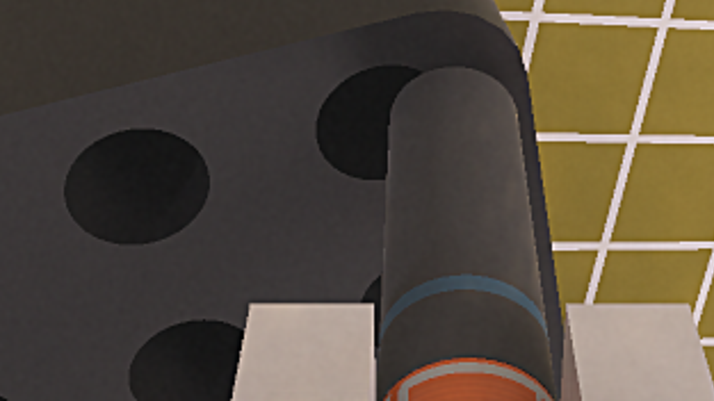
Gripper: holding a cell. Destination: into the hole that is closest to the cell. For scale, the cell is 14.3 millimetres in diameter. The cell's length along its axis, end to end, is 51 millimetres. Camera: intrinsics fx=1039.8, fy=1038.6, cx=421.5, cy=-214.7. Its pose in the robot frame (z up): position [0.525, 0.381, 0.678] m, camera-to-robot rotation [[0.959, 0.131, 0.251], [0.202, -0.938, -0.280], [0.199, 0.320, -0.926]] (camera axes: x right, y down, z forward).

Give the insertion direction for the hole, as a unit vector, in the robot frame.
[0.00, 0.00, -1.00]

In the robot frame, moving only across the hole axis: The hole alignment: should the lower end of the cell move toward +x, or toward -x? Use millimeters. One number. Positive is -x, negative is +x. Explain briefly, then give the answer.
Move to the right ≈ -7.6 mm, along [0.90, 0.45, 0.00]
Move further from the camera ≈ -1.4 mm, along [0.45, -0.90, 0.00]
x: -7.6 × 0.9 + -1.4 × 0.45 = -7.5 mm
Answer: 7.5

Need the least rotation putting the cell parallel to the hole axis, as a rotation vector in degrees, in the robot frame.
[-3, 11, 0]

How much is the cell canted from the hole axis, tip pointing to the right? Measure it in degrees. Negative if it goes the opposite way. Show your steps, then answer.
Tip at (453, 119)
30 mm back along its center line: (463, 342)
If it were straight, that would be at (533, 335)
The difference has a component of 68.4 px to the left
At about 11.8 px/mm, that's 68.4 / 11.8 = 5.8 mm
Its back end leans asin(5.8 / 30) = 11° that way, so its tip points to the right
Answer: 11

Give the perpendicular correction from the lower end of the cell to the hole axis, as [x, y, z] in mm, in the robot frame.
[-7.4, -2.1, 0.0]
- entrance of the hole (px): (383, 123)
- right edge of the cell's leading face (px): (515, 105)
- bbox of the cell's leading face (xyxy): [390, 64, 517, 171]
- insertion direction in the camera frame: [-0.20, -0.32, 0.93]
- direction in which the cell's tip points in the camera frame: [0.00, -0.33, 0.94]
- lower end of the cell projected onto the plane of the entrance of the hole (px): (450, 111)
